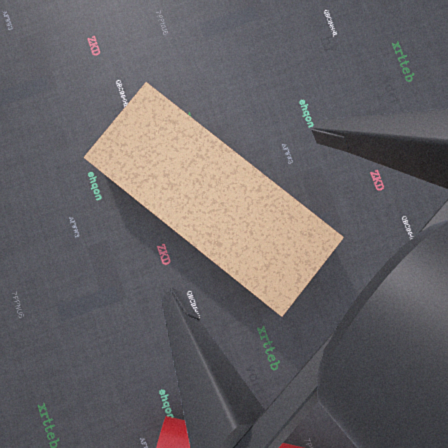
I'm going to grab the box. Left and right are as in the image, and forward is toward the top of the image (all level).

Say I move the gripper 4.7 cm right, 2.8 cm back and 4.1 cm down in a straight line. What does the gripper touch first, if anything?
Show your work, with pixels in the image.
Path of the gripper's tip: [246, 212] to [319, 265]
Height above the table: 7.4 cm to 3.2 cm
Nothing is in the way.
Answer: Nothing
